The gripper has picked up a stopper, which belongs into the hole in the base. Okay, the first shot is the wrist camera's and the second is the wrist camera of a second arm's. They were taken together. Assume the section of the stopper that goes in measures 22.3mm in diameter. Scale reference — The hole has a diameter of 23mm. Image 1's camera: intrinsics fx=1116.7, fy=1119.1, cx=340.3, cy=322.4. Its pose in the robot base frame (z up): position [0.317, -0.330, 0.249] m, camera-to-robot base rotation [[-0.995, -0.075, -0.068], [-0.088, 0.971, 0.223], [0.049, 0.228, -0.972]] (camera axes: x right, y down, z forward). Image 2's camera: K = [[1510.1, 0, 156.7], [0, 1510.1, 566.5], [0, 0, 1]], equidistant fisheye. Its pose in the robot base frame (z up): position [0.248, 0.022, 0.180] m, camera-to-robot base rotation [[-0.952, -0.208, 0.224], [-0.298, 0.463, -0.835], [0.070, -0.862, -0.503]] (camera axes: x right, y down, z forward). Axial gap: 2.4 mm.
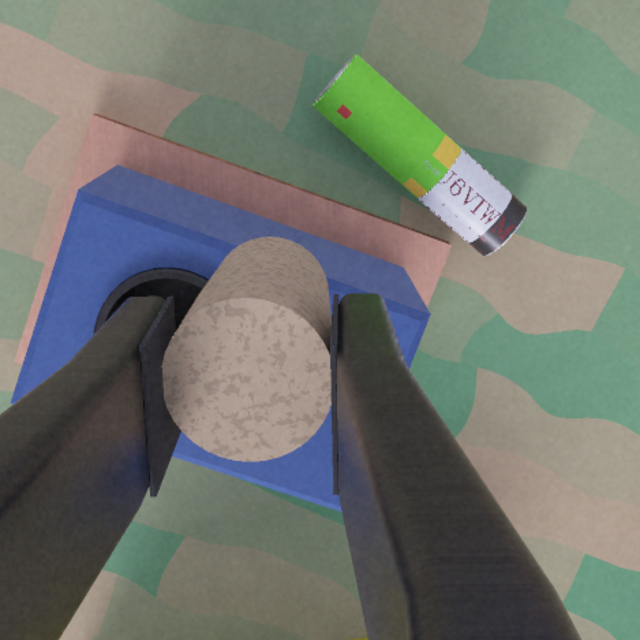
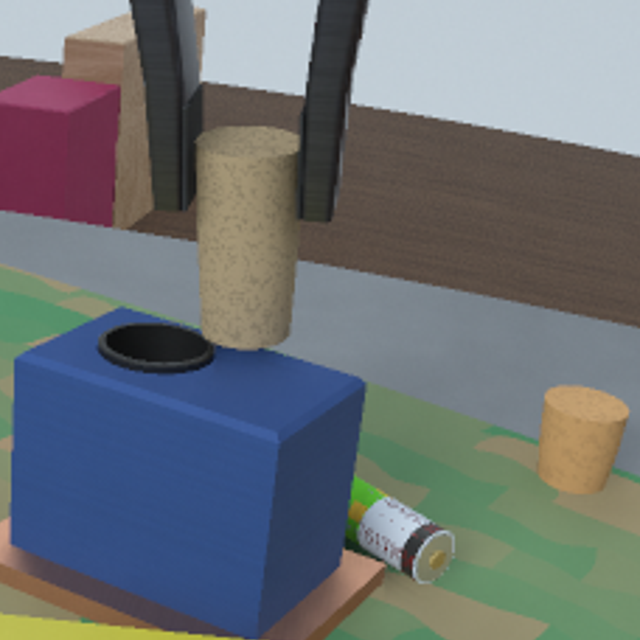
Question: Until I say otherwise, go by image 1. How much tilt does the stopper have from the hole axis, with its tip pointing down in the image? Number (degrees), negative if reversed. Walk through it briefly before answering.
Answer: Tip at (271, 293)
30 mm back along its center line: (256, 347)
If it were straight, that would be at (268, 334)
The difference has a component of 13.3 px down in the image
At about 6.57 px/mm, that's 13.3 / 6.57 = 2.0 mm
Its back end leans asin(2.0 / 30) = 4° that way, so its tip points up in the image
So: -4
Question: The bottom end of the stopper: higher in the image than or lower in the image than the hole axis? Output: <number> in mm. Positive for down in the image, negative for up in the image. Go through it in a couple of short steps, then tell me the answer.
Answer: Tip at (271, 293), hole at (167, 342)
Gap along the axis ≈ 2.4 mm
Pushed straight in, it lands at (271, 290)
Its miss has a component of 50.8 px up in the image
Scale that way ≈ 5.53 px/mm
Offset = 50.8 / 5.53 = 9.2 mm
So: -9.2
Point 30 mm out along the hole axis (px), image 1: (147, 391)
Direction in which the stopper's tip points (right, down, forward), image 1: [0.01, -0.29, 0.96]
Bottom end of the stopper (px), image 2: (245, 330)
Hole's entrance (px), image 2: (156, 342)
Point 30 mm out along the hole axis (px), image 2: (166, 214)
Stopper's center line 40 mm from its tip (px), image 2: (249, 161)
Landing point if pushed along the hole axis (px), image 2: (244, 340)
